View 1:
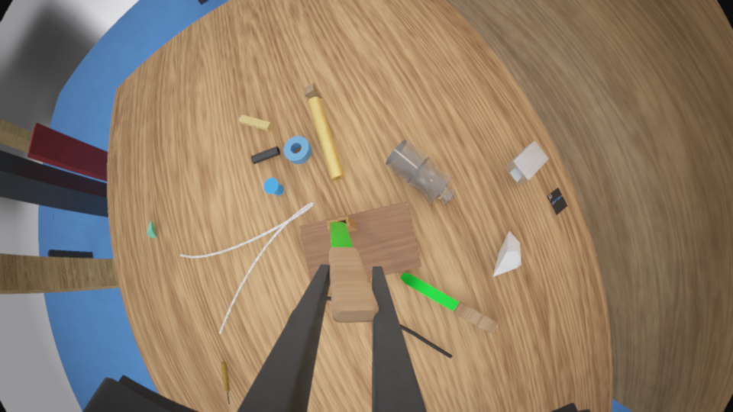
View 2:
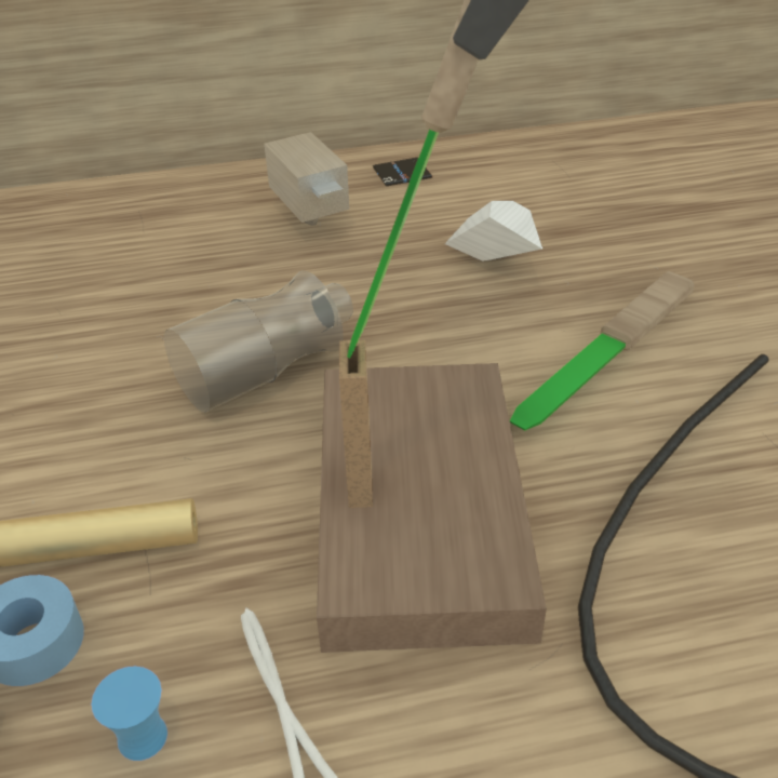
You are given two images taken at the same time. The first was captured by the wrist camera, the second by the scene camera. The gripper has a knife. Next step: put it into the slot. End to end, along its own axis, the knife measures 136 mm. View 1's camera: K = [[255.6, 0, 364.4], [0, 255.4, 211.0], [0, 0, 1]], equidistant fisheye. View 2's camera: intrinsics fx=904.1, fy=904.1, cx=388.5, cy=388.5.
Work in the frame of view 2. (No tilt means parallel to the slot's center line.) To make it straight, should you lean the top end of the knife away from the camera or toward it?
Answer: toward
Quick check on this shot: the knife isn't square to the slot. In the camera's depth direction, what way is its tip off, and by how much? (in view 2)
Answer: Toward the camera, 9°
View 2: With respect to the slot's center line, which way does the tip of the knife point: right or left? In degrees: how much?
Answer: 21° left
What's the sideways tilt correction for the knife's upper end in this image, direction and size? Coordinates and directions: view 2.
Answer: Left, 21°
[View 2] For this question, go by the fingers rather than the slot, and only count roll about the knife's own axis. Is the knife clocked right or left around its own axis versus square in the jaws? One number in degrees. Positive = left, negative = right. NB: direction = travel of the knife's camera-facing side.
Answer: 1
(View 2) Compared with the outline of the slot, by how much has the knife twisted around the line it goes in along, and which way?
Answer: Clockwise, 14°.
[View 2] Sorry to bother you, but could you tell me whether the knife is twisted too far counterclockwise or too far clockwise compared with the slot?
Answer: Clockwise
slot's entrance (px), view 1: (338, 223)
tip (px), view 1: (337, 222)
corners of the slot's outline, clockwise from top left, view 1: (329, 223), (345, 219), (346, 223), (330, 226)
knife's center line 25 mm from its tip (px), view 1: (338, 230)
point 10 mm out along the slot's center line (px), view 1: (335, 222)
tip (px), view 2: (350, 352)
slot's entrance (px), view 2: (352, 357)
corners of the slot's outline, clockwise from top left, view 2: (347, 344), (357, 344), (358, 371), (347, 372)
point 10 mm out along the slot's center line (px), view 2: (351, 332)
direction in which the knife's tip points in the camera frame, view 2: [-0.33, 0.81, 0.48]
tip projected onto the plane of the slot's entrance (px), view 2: (351, 358)
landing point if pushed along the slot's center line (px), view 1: (337, 222)
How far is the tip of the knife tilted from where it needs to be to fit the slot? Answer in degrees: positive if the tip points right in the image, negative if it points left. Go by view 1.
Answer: -13°
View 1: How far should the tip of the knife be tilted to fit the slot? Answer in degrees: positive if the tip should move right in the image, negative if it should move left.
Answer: +13°
